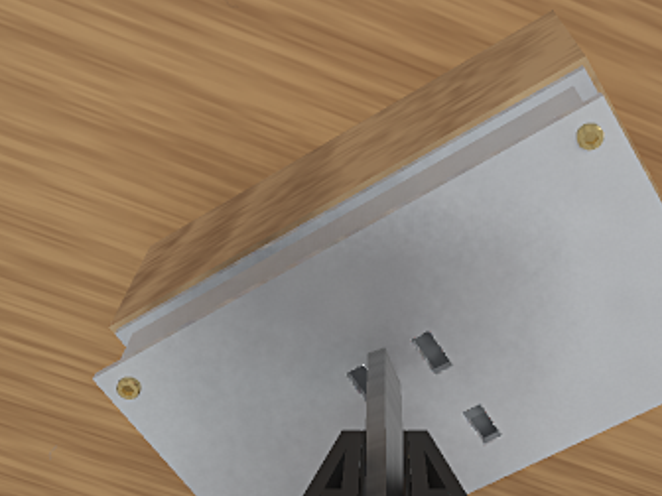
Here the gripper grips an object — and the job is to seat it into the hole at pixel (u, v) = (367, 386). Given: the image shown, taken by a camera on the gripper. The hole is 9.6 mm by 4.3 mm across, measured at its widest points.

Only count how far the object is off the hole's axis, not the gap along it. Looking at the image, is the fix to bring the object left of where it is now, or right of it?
The fix is to bring it left.

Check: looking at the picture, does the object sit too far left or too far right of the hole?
Too far right

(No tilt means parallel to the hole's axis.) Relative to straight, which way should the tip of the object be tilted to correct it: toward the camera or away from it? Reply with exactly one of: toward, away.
toward

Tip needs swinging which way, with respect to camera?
Toward the camera.

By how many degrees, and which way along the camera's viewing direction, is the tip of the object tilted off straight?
3° away from the camera

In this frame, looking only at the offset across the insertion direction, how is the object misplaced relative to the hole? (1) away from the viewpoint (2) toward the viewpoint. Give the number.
2

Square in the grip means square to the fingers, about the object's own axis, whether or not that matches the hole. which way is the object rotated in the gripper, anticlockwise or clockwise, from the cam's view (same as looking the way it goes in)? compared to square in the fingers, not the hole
anticlockwise

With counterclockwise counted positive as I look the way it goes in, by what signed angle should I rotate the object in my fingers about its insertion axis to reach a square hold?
-21°

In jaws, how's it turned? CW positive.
-21°

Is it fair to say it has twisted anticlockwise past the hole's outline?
No
